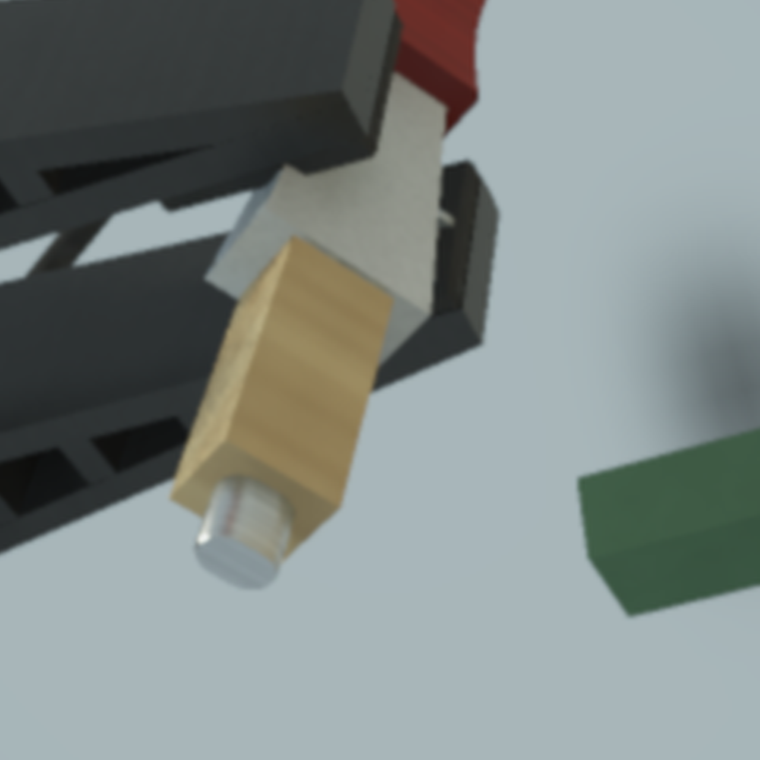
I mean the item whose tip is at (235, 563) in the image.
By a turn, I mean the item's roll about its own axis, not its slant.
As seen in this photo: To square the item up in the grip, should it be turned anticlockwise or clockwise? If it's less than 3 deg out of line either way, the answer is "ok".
clockwise
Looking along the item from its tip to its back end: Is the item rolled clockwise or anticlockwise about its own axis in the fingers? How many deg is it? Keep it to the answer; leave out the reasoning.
anticlockwise, 32 deg
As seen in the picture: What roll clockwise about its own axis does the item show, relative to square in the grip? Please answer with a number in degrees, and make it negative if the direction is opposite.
-32
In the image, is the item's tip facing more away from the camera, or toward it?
toward
